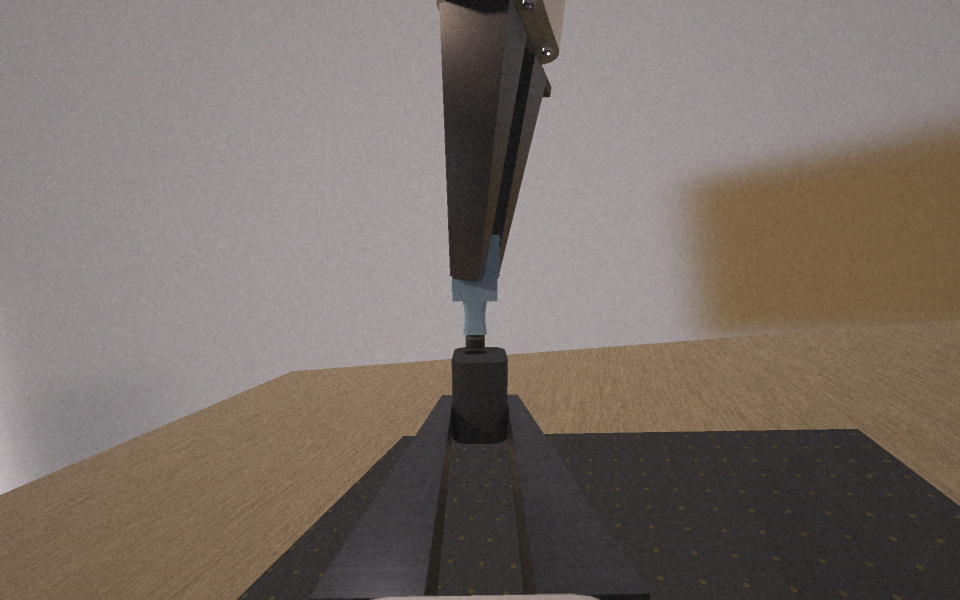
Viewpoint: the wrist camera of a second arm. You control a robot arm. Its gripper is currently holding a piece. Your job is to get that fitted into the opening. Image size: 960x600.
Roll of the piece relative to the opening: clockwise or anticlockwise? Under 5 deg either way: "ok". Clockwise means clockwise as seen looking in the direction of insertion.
ok

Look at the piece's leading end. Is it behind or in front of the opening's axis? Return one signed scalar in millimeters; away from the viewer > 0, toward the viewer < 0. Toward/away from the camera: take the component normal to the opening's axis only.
+2.1

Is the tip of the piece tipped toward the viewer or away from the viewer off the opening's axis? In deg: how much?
0 deg

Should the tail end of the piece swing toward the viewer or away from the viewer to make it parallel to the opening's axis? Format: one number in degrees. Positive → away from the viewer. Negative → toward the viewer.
0

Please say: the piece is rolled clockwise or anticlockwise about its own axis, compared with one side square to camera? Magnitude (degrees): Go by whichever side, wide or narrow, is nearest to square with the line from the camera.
1 deg clockwise

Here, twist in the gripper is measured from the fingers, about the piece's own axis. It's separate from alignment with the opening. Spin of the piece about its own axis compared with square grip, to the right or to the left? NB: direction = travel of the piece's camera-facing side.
Right

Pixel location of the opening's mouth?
(475,352)

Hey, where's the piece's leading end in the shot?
(475,347)

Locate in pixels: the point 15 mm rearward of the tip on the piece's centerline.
(475,315)

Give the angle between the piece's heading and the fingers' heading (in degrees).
6

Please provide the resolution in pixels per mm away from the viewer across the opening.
0.5

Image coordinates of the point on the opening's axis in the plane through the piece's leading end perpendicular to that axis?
(475,348)

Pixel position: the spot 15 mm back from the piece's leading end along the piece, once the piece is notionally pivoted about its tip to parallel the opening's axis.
(474,315)

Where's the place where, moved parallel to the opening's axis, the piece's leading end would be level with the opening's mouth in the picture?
(475,351)
